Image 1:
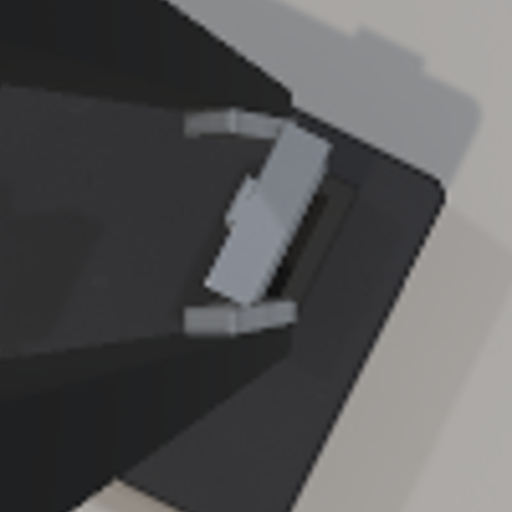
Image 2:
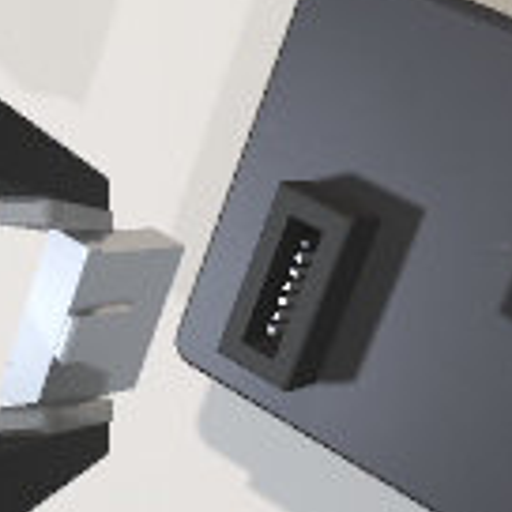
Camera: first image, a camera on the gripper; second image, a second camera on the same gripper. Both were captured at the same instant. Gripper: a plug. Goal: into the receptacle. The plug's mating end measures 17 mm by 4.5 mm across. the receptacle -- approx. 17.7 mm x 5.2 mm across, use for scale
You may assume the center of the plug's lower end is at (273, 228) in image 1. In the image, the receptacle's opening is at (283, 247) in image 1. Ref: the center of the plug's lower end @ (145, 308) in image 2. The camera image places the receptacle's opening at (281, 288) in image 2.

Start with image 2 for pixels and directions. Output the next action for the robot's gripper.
It's lined up and straight, so slide it straight in.

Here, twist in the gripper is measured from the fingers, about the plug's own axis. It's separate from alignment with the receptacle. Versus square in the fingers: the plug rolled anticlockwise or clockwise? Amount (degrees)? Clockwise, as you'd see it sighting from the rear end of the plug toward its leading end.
26.6 degrees clockwise

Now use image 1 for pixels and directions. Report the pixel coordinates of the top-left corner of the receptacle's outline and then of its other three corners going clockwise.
(295, 180), (330, 197), (270, 316), (235, 298)

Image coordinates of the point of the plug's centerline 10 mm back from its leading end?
(270, 220)

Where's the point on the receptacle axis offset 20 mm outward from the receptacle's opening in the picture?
(278, 236)

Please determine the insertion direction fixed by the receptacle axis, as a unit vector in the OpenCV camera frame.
[-0.06, 0.09, 0.99]

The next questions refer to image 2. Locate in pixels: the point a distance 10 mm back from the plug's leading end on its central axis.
(87, 317)

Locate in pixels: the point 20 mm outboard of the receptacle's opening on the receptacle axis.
(190, 301)

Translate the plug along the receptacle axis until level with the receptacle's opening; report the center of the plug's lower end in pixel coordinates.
(283, 288)

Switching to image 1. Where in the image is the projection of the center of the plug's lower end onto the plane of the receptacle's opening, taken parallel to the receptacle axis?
(281, 247)
